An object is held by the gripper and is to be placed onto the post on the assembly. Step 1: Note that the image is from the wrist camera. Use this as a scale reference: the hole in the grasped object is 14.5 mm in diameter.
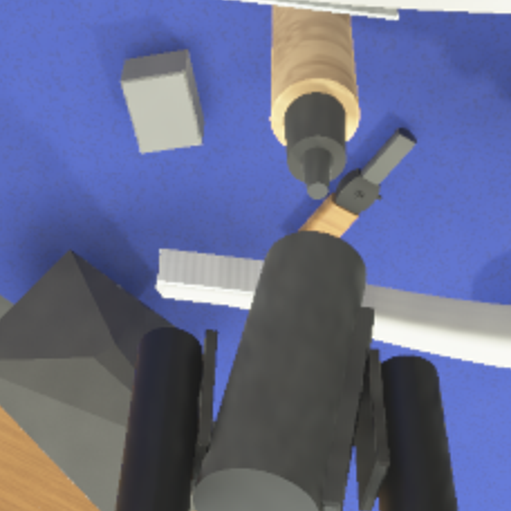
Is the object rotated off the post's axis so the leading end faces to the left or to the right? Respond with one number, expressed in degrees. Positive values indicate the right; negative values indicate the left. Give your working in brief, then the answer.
Leading end at (315, 270)
30 mm back along its center line: (282, 403)
If it were straight, that would be at (319, 410)
The difference has a component of 36.9 px to the left
At about 7.11 px/mm, that's 36.9 / 7.11 = 5.2 mm
Its rear end leans asin(5.2 / 30) = 10° that way, so its leading end points to the right
So: +10
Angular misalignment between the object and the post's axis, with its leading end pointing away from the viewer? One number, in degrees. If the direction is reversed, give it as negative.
+2
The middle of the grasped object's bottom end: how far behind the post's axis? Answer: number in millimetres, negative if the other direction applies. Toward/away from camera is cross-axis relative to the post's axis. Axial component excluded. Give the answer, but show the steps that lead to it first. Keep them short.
Leading end at (315, 270), post at (317, 191)
Gap along the axis ≈ 37.4 mm
Pushed straight on, it lands at (310, 140)
Its miss has a component of 50.8 px toward the viewer
Scale that way ≈ 4.28 px/mm
Offset = 50.8 / 4.28 = 11.9 mm
So: -11.9
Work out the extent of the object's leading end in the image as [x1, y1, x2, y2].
[264, 229, 366, 309]
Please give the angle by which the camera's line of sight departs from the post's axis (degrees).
37°
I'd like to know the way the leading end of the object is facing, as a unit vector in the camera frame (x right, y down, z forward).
[0.27, -0.67, 0.69]
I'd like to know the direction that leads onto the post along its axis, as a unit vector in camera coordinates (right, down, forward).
[0.09, -0.70, 0.71]
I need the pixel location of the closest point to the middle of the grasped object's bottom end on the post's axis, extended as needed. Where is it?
(322, 323)
